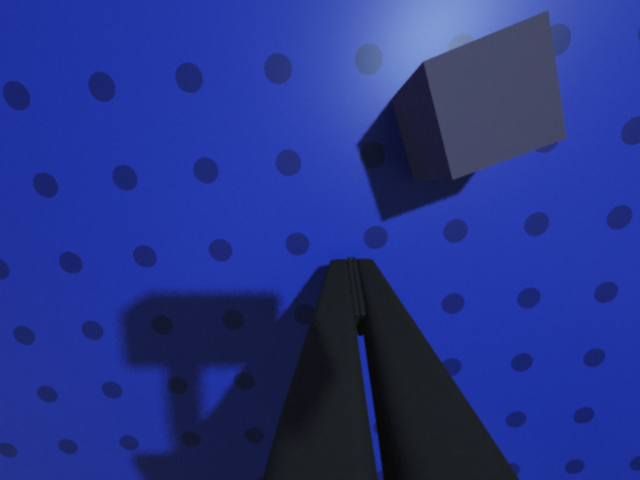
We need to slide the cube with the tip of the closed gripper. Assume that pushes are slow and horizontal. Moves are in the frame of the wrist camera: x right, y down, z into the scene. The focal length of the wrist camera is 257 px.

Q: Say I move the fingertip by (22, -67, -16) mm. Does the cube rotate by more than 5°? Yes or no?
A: Yes
